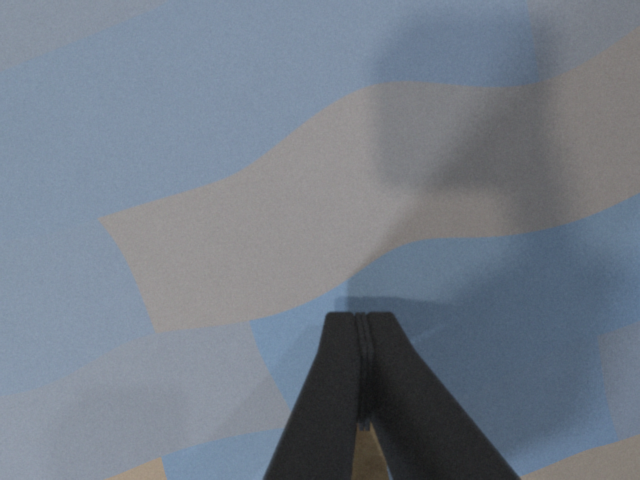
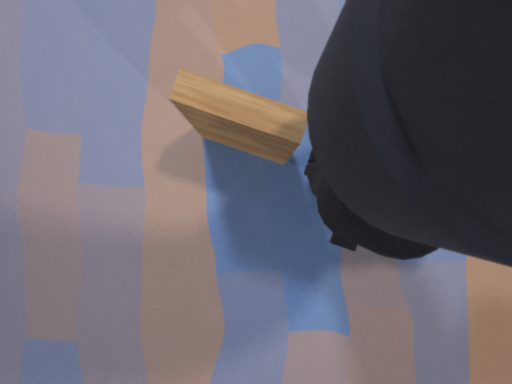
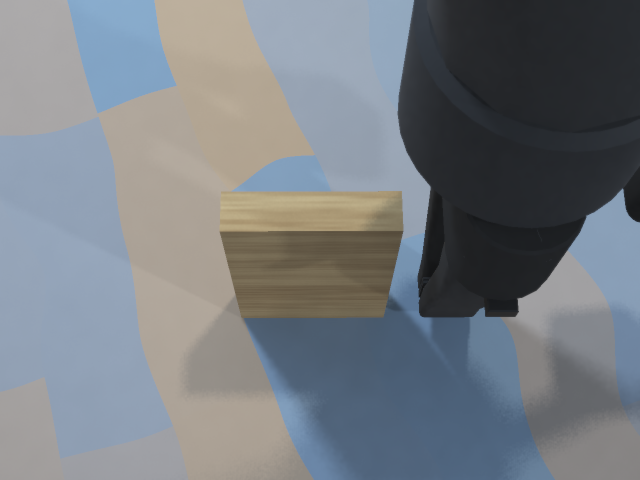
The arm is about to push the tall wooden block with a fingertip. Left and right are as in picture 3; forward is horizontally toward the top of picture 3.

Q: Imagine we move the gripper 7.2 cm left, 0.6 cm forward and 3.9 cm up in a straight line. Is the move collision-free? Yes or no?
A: No
